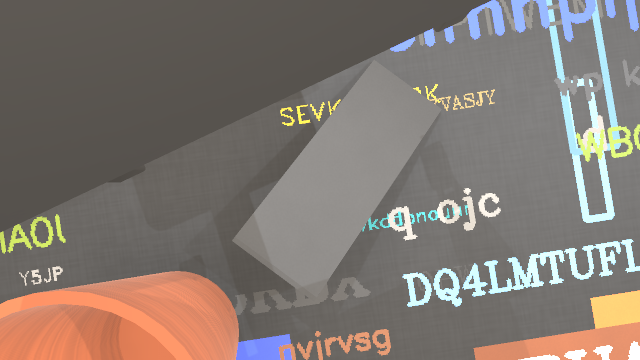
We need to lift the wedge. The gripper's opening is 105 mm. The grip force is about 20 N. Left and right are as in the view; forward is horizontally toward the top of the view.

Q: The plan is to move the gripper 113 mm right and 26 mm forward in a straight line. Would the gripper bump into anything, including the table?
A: No.
